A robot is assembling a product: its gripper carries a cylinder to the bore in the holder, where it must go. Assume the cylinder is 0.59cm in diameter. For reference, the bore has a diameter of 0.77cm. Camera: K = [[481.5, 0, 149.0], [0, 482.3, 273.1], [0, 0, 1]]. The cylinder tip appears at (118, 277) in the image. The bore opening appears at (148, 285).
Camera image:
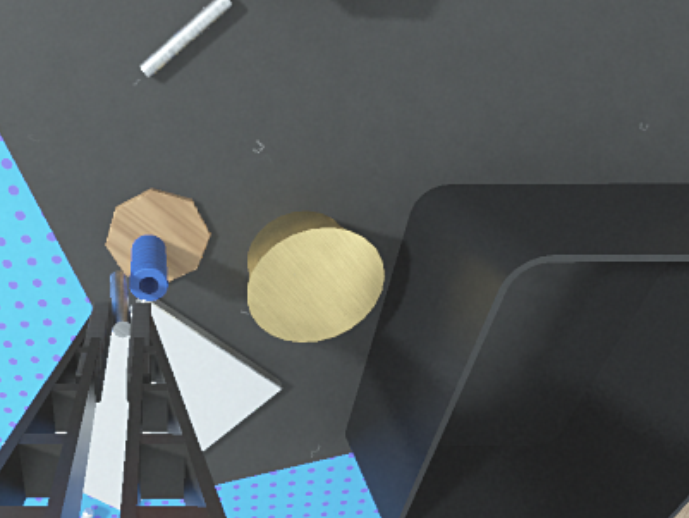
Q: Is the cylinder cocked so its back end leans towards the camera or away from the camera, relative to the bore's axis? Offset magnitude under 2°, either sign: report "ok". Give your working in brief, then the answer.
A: Leading end at (118, 277)
30 mm back along its center line: (121, 320)
If it were straight, that would be at (112, 326)
The difference has a component of 6.7 px towards the camera
At about 2.53 px/mm, that's 6.7 / 2.53 = 2.6 mm
Its back end leans asin(2.6 / 30) = 5° that way, so its leading end points away from the camera
Final answer: towards
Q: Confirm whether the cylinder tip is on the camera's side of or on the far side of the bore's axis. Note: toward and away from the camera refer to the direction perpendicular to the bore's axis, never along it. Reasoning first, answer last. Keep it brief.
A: Leading end at (118, 277), bore at (148, 285)
Gap along the axis ≈ 0.5 mm
Pushed straight in, it lands at (118, 277)
Its miss has a component of 6.8 px towards the camera
Scale that way ≈ 2.27 px/mm
Offset = 6.8 / 2.27 = 3.0 mm
Final answer: camera's side
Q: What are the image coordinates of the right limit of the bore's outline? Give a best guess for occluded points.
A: (158, 286)
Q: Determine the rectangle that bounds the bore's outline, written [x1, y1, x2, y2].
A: [138, 276, 158, 294]
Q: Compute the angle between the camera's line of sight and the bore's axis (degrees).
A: 32°
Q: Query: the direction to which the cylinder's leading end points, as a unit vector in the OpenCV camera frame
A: [-0.10, -0.44, 0.89]
